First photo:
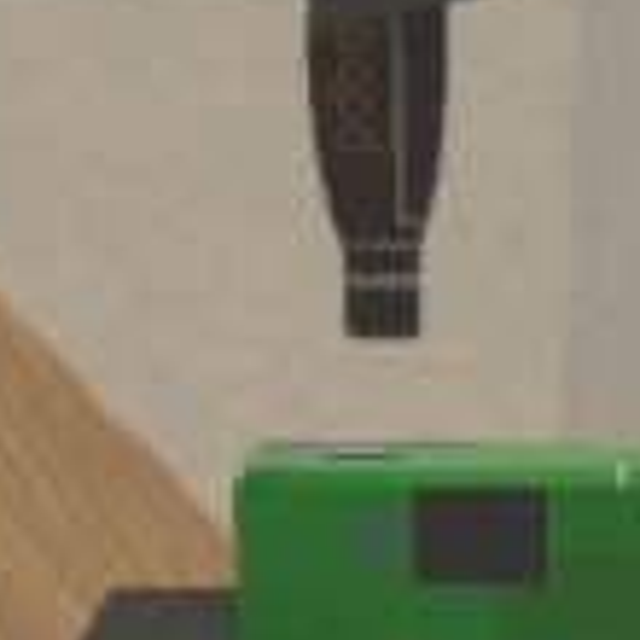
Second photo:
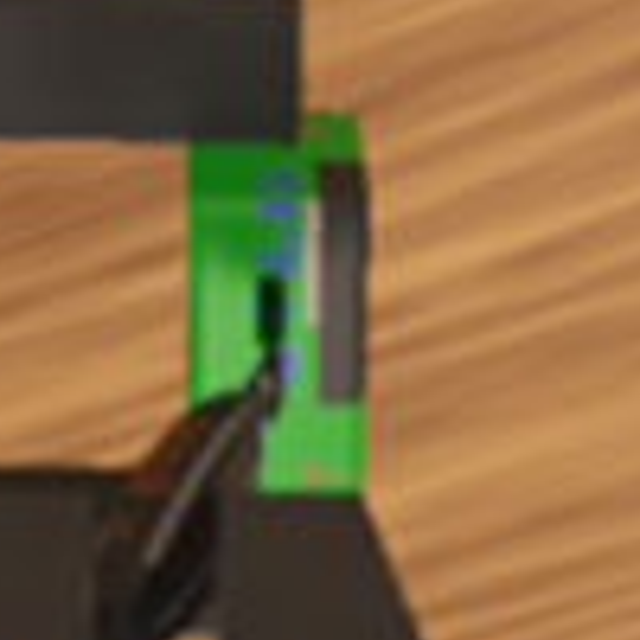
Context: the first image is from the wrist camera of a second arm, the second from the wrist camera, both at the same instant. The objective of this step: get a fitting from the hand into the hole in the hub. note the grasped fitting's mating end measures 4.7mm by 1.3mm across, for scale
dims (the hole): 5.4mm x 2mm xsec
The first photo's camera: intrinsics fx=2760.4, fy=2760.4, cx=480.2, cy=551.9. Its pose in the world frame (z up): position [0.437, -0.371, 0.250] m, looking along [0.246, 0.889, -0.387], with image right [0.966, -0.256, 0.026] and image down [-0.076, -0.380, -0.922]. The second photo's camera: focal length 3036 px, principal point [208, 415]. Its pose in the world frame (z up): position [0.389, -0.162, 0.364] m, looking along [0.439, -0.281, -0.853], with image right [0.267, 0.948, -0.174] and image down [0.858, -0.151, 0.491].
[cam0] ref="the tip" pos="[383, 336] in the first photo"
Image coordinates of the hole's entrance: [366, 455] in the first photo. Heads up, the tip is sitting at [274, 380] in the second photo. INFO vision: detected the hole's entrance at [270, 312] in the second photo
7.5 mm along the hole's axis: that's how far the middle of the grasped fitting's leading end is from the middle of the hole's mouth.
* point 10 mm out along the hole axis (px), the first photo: [365, 295]
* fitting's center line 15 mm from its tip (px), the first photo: [379, 108]
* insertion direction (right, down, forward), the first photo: [0.00, 0.98, 0.20]
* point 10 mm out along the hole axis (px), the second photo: [275, 383]
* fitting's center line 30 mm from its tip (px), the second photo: [118, 621]
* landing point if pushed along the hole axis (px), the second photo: [270, 327]
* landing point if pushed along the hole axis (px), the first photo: [384, 455]
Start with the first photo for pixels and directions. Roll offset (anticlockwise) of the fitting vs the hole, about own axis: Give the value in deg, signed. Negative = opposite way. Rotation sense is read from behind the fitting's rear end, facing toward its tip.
0
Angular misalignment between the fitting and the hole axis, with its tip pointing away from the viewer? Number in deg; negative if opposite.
+19
